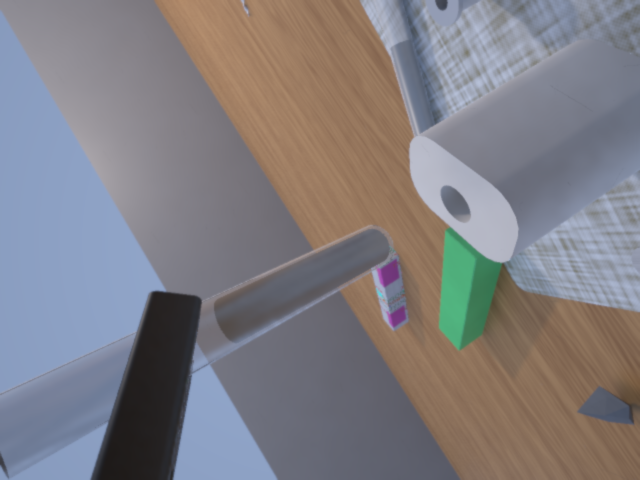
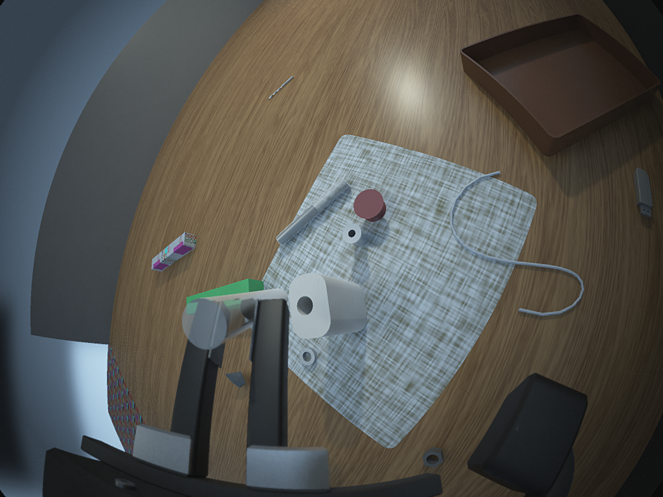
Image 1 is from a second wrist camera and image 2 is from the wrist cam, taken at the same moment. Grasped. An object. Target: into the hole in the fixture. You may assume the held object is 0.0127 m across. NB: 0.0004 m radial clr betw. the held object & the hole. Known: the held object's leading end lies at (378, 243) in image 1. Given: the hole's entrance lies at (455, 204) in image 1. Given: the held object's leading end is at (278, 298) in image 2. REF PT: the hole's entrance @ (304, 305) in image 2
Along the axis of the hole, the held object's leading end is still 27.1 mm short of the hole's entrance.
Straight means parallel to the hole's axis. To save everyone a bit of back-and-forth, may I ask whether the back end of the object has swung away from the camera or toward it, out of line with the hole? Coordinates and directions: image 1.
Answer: Toward
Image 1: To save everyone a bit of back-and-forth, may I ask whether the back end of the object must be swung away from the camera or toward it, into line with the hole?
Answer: Away
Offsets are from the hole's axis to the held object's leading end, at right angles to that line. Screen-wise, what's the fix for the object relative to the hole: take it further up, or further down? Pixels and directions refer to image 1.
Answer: Take it further down on the screen.
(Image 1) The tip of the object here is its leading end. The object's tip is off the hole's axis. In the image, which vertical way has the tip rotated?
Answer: Down
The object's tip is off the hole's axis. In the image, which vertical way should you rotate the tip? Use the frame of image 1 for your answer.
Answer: Up
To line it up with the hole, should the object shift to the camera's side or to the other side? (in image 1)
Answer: the camera's side
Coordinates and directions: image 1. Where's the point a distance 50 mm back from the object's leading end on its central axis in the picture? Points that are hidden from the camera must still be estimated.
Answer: (244, 312)
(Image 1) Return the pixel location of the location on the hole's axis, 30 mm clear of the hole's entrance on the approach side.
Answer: (376, 254)
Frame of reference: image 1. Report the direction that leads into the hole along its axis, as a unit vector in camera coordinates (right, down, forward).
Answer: [0.84, -0.52, 0.16]
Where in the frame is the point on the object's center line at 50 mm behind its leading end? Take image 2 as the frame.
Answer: (255, 306)
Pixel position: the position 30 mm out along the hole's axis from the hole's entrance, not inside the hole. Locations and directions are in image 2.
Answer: (276, 303)
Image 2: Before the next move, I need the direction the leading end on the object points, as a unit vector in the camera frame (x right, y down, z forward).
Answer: [0.00, 0.13, 0.99]
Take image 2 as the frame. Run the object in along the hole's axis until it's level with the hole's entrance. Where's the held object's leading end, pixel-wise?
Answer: (303, 301)
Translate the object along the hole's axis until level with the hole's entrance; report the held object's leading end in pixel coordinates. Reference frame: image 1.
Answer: (447, 199)
